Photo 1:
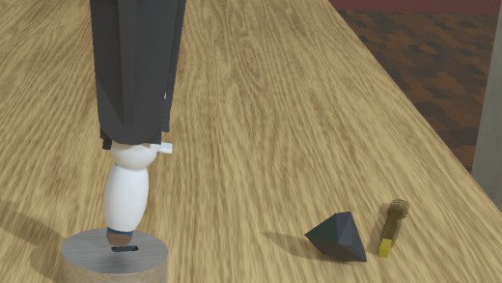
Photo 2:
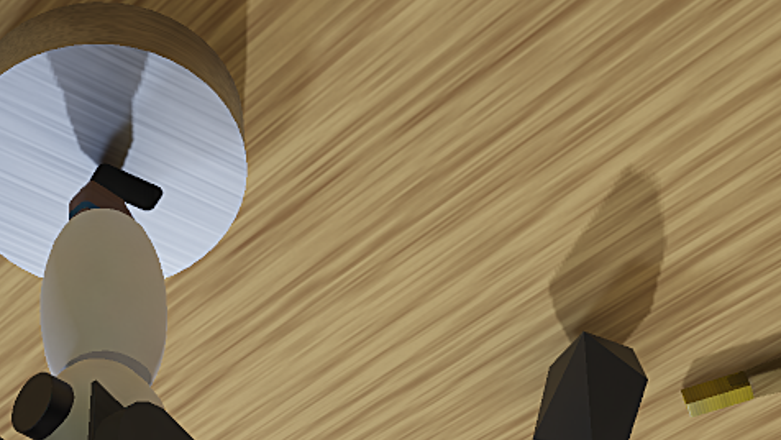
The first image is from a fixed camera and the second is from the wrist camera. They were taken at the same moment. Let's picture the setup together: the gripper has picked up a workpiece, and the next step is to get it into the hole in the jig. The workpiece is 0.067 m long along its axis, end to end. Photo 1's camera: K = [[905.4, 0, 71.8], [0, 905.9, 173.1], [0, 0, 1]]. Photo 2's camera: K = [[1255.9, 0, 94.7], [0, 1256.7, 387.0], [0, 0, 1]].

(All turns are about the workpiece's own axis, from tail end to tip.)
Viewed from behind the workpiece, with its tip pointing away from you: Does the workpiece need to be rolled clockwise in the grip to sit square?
yes

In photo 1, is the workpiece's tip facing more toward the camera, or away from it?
away

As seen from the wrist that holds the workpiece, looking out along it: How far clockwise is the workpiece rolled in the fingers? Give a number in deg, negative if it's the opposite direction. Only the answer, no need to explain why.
-12
